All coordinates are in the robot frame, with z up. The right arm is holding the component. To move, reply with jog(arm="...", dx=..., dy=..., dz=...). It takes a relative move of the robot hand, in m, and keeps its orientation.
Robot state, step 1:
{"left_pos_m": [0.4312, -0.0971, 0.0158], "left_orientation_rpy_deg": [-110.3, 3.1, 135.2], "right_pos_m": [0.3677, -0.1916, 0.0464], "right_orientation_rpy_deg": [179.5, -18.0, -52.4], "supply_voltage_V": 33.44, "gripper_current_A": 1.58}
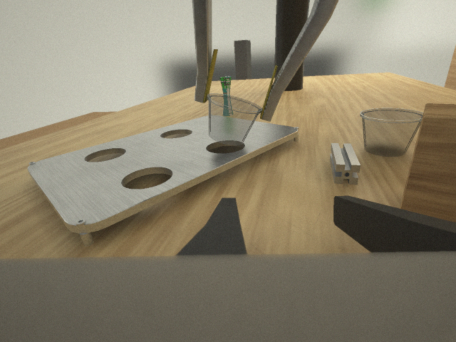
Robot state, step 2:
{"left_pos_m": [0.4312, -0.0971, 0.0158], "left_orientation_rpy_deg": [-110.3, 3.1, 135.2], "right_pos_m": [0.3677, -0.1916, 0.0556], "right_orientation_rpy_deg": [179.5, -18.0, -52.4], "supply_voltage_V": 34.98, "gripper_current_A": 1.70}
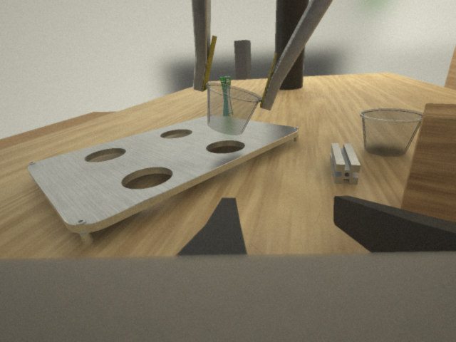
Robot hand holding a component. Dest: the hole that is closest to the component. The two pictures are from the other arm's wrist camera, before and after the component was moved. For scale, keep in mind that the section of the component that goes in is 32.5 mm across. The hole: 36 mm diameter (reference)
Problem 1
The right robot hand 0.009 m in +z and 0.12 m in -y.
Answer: jog(arm="right", dx=0.0000, dy=-0.1200, dz=0.0090)
